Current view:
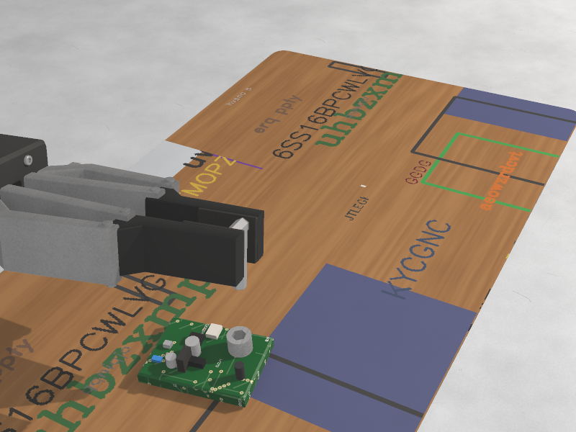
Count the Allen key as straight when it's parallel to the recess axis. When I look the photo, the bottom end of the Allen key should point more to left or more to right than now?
right

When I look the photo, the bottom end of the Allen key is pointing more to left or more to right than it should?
left

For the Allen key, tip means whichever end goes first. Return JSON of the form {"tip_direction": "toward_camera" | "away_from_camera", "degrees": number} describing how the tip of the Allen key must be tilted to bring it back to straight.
{"tip_direction": "away_from_camera", "degrees": 13.9}

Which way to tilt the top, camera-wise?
Toward the camera.

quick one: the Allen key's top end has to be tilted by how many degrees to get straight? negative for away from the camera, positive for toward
+13.9°

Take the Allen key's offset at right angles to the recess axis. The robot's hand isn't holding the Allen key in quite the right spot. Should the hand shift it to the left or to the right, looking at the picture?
It should shift it to the left.
